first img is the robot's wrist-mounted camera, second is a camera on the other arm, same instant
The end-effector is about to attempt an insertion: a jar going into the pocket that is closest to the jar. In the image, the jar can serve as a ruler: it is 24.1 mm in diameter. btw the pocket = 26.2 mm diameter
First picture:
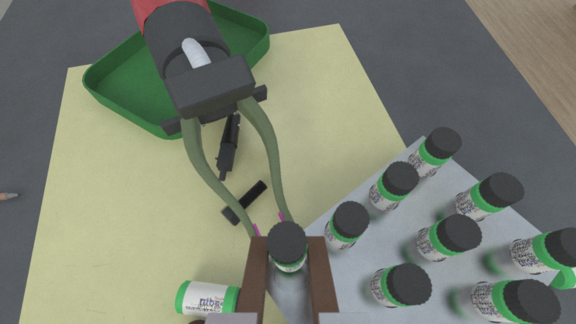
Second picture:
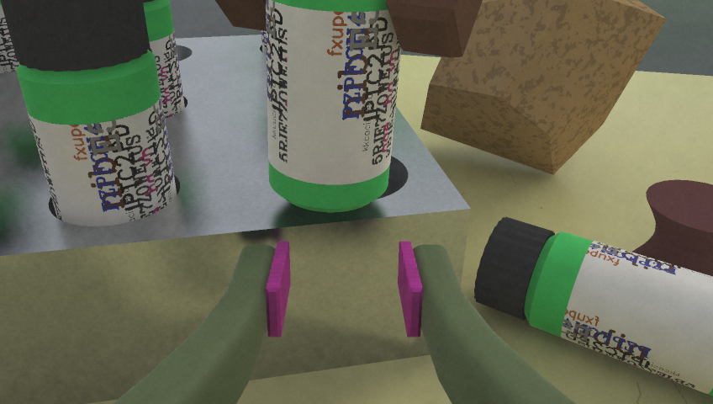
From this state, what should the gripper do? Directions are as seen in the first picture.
Shift the jar 1 mm to the right and 13 mm toward the bottom of the picture. Then guide it straight in.
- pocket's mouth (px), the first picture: (291, 274)
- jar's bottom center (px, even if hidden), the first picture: (289, 255)
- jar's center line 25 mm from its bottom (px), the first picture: (288, 250)
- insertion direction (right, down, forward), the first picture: [0.00, 0.47, 0.88]
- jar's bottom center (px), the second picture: (328, 187)
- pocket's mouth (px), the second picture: (349, 172)
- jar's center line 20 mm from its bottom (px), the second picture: (332, 93)
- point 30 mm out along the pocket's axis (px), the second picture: (351, 38)
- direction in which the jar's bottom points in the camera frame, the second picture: [-0.05, 0.87, 0.49]
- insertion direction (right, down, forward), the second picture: [-0.01, 0.86, 0.50]
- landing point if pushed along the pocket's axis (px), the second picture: (328, 199)
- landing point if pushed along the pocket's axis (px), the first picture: (289, 255)
